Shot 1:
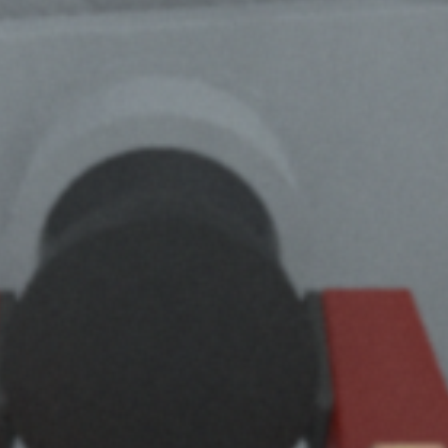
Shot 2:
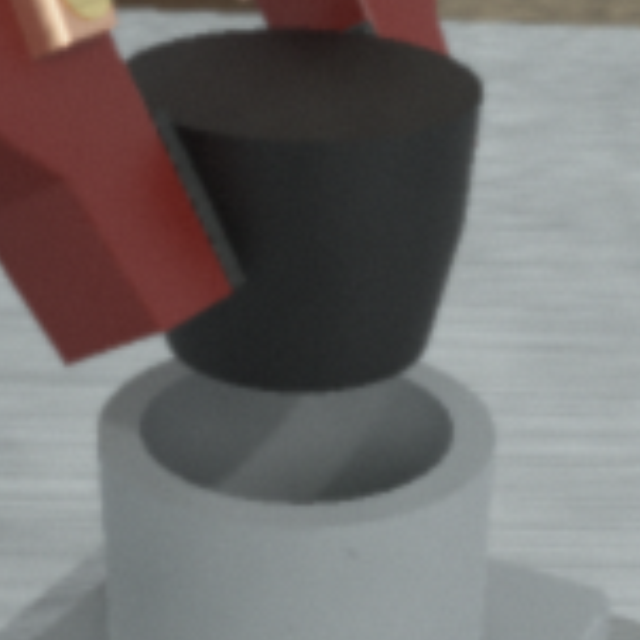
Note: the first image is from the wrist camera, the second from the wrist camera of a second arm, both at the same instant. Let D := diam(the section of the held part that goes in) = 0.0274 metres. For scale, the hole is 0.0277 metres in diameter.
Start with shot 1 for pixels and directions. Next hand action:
It's lined up and straight, so guide it straight in.
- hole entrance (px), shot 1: (159, 266)
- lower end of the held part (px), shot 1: (160, 292)
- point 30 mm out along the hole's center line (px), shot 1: (158, 369)
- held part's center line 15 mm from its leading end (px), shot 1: (160, 345)
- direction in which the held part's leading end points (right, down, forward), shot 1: [0.00, -0.22, 0.98]
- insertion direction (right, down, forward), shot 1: [0.00, -0.22, 0.98]
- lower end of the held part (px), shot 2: (297, 333)
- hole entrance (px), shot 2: (297, 424)
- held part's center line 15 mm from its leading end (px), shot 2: (299, 165)
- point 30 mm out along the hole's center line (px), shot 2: (301, 91)
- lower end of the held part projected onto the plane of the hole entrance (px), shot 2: (296, 424)
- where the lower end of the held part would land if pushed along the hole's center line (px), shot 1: (160, 266)
